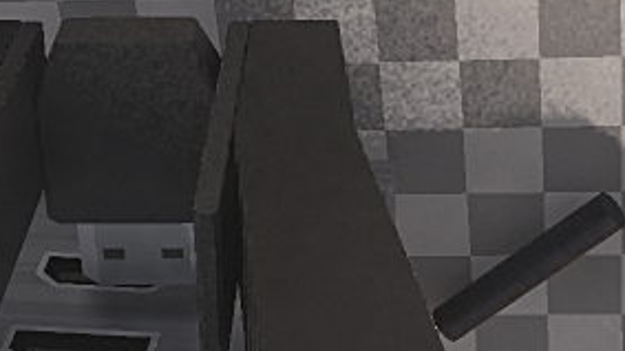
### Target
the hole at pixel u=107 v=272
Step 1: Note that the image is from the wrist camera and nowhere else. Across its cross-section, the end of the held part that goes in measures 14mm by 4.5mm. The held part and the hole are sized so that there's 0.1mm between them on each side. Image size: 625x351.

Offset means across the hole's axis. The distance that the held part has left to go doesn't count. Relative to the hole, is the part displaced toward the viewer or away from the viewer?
Toward the viewer
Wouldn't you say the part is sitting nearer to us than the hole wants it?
Yes
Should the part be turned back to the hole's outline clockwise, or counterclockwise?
clockwise
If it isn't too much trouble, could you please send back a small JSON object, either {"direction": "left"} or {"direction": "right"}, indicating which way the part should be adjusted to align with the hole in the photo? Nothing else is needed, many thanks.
{"direction": "left"}
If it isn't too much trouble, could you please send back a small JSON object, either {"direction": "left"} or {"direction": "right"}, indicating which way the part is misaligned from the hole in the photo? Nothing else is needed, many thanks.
{"direction": "right"}
